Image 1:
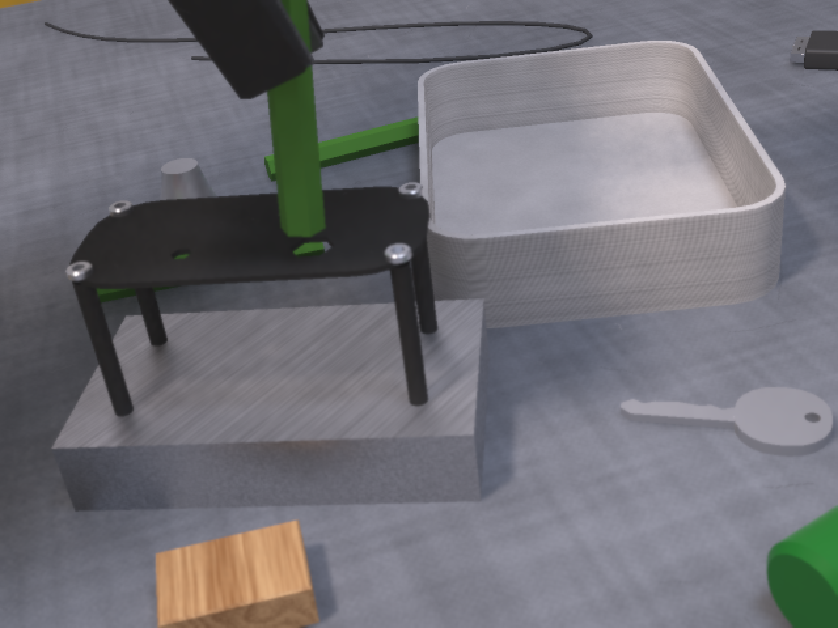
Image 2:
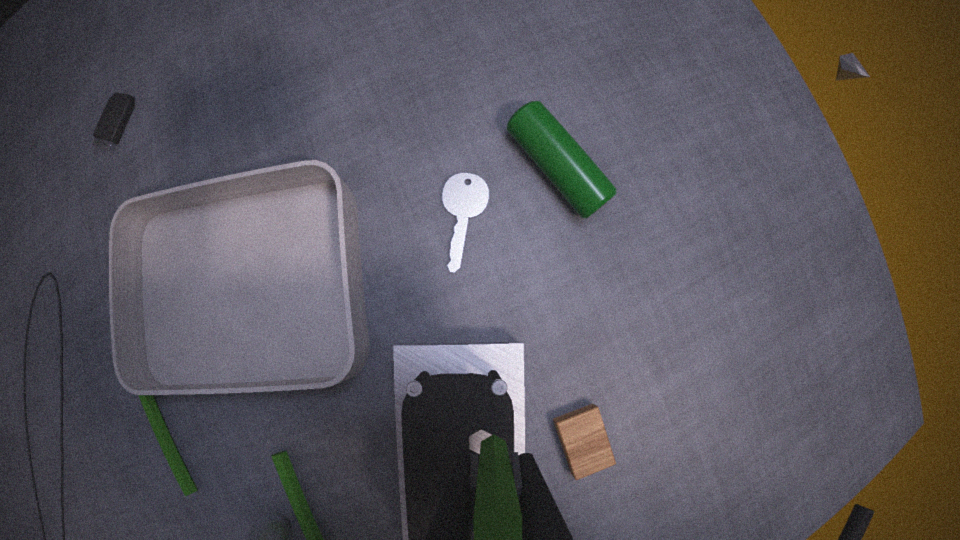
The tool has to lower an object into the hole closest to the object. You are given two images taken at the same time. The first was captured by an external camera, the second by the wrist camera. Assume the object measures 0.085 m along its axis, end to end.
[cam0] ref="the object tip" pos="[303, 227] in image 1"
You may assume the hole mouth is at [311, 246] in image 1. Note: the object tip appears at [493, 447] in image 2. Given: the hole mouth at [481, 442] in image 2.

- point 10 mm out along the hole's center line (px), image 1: [304, 209]
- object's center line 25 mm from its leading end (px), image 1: [293, 127]
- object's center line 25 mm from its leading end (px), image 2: [494, 462]
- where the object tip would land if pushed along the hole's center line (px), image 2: [492, 442]
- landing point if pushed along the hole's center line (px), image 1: [308, 255]
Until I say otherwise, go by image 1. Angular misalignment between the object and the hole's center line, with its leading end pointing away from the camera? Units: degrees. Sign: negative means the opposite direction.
-1
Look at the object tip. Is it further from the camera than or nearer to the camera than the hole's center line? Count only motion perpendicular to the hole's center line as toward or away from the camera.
nearer
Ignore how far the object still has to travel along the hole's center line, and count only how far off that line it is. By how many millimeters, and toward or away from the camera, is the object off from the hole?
4.0 mm toward the camera.
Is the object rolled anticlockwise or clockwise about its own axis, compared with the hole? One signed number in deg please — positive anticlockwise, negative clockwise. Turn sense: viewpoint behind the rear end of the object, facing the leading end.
0
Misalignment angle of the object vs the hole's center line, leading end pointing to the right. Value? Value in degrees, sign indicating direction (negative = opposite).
-5
